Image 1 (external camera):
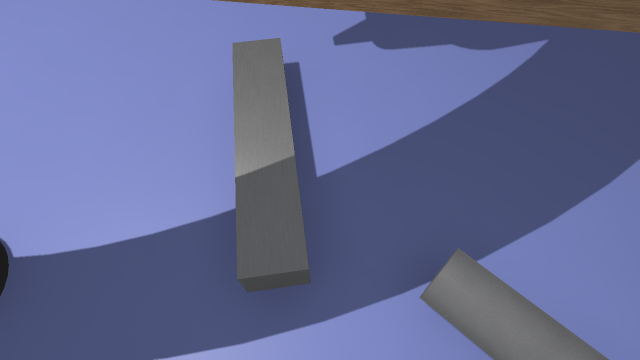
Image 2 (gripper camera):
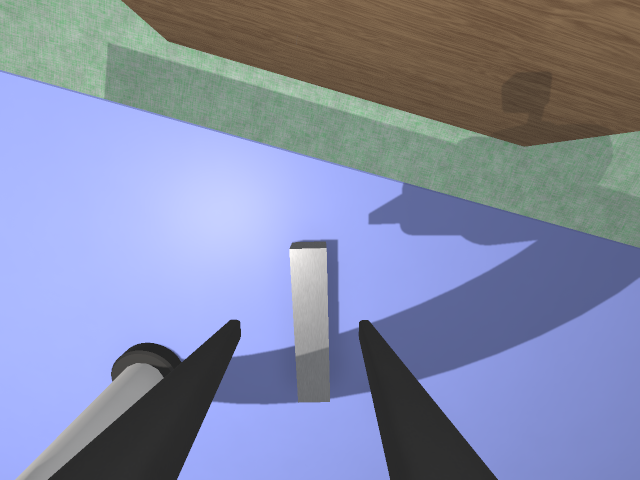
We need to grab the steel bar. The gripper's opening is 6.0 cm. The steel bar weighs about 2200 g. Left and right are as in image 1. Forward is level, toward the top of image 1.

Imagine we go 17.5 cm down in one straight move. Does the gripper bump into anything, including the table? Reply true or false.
false
